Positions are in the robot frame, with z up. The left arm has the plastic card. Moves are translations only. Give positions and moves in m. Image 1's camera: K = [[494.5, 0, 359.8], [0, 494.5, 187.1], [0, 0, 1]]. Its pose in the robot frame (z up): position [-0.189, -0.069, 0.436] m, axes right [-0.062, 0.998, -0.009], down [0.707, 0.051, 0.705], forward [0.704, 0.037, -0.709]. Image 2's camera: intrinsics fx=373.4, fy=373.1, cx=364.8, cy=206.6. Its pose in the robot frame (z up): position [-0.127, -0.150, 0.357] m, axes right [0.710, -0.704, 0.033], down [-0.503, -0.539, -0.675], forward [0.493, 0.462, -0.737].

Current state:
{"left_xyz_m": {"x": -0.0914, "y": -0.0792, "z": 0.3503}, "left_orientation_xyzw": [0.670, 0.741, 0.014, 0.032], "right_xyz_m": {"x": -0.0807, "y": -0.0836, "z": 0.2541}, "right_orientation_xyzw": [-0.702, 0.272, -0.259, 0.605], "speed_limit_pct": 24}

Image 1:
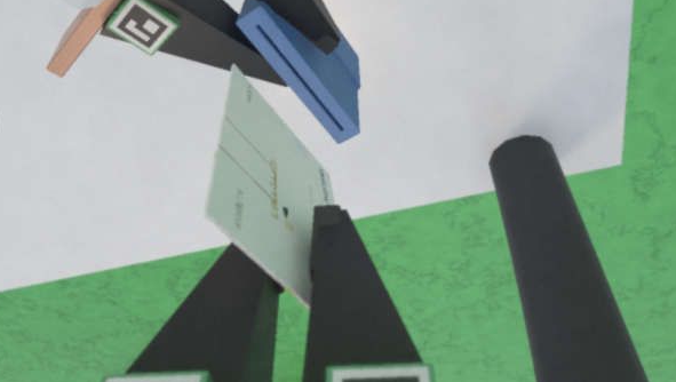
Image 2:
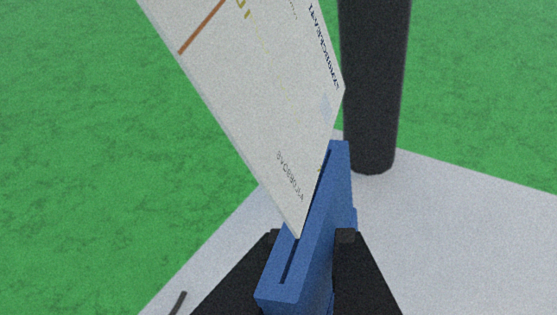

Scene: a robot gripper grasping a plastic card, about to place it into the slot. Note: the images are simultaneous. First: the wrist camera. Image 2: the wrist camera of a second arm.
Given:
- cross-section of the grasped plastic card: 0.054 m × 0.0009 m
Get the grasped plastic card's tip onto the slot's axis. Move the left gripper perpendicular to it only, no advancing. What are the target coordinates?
{"x": -0.0955, "y": -0.0734, "z": 0.3499}
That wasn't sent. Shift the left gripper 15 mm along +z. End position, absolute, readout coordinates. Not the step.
{"x": -0.0914, "y": -0.0792, "z": 0.3653}
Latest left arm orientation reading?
[0.670, 0.741, 0.014, 0.032]
